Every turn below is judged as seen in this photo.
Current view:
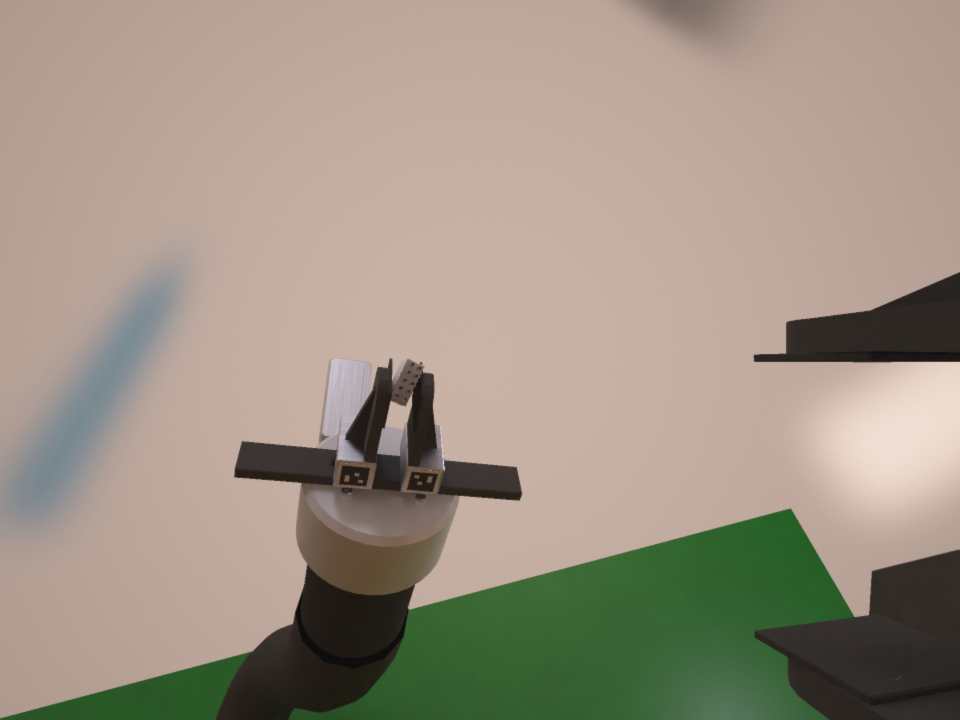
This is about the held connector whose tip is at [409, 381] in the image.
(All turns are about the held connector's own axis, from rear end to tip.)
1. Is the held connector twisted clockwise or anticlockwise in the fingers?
Clockwise
